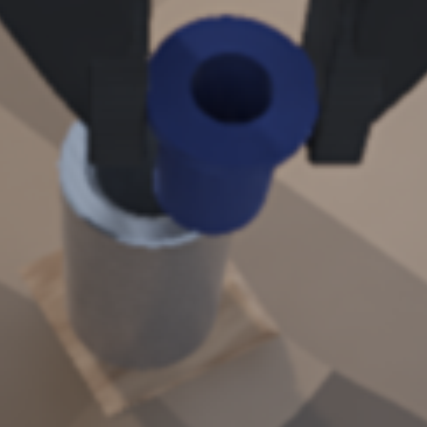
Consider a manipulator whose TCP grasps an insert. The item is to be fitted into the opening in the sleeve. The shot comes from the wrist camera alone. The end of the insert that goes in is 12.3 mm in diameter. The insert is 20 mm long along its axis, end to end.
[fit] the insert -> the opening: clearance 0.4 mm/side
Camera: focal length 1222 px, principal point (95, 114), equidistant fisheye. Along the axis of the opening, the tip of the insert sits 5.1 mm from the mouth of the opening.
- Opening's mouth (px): (151, 162)
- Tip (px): (210, 183)
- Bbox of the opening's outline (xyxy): [94, 115, 209, 212]
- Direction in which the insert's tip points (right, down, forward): [-0.02, 0.50, 0.87]
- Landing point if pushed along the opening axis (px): (207, 207)
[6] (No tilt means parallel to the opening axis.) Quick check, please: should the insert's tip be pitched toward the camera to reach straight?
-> Yes
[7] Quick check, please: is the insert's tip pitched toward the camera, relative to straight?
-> No
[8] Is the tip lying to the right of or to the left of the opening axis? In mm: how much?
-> 7 mm right
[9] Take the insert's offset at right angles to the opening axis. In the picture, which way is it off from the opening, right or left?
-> right
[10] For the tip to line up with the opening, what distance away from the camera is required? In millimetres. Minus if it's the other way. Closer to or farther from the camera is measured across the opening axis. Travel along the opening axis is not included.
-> 5
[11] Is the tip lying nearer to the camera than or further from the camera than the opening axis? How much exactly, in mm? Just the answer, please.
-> 5 mm nearer
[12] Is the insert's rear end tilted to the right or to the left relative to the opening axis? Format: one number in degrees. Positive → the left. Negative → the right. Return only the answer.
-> -2
